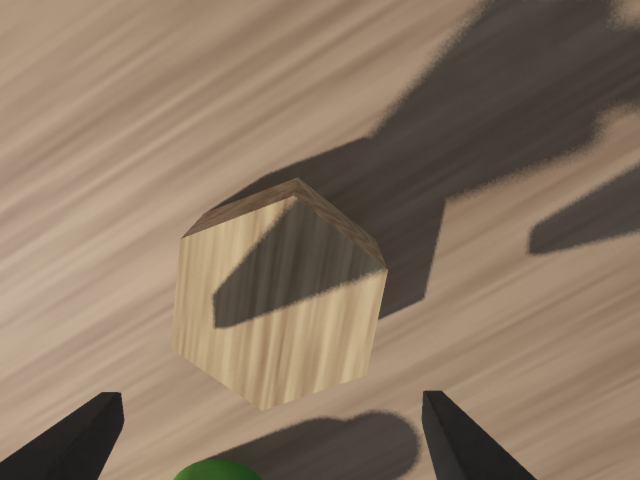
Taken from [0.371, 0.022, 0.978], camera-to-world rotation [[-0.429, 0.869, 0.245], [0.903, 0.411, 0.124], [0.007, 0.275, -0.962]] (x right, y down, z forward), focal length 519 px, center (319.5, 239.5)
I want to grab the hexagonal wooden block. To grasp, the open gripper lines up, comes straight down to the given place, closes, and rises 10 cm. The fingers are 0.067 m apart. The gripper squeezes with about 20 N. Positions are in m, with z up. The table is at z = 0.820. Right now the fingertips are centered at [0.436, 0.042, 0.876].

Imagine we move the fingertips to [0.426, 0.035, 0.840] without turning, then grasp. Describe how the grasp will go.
It's held firmly, and lifts cleanly.

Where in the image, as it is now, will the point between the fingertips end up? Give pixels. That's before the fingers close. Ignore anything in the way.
[276, 294]

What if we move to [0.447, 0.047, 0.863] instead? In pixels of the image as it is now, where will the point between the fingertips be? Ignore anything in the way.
[277, 414]

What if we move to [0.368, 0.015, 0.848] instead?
[294, 66]

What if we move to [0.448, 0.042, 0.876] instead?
[252, 446]

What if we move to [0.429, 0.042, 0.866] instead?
[289, 355]
